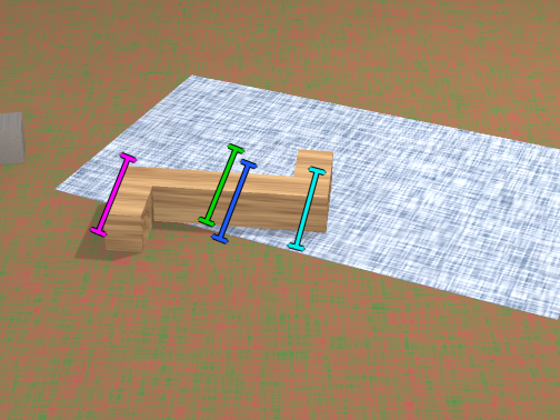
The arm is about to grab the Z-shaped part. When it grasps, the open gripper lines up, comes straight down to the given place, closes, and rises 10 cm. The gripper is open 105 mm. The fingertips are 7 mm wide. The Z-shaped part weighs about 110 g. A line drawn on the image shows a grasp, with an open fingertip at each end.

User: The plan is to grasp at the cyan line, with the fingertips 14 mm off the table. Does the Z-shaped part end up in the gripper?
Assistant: No.
